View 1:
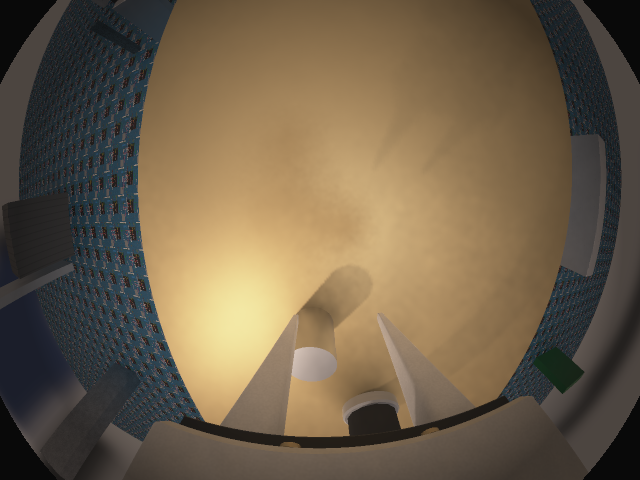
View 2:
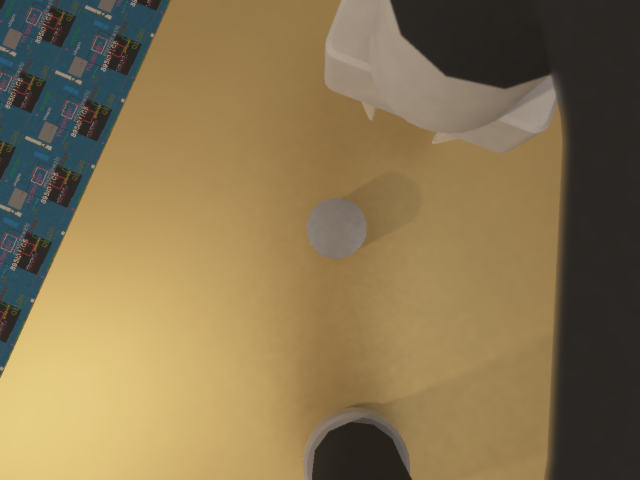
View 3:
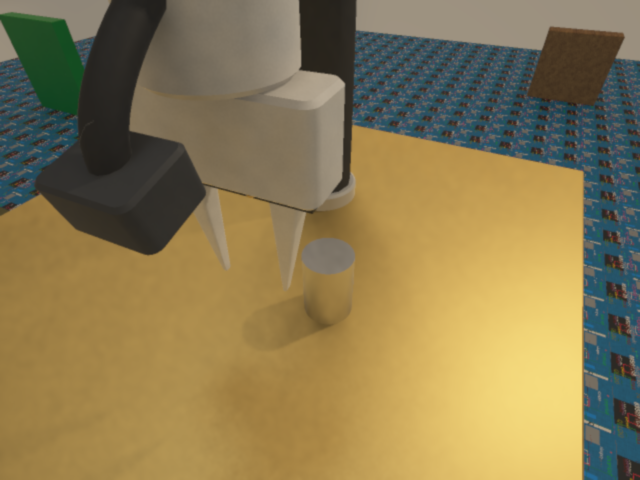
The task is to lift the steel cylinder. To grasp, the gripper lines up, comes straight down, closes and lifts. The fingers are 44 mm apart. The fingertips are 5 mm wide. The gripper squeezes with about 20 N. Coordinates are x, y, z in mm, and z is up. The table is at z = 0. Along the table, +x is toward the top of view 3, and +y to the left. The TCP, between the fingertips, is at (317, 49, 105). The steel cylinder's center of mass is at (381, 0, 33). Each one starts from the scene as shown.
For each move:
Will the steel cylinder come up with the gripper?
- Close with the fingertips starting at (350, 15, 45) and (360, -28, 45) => No.
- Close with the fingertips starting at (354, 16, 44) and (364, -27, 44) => No.
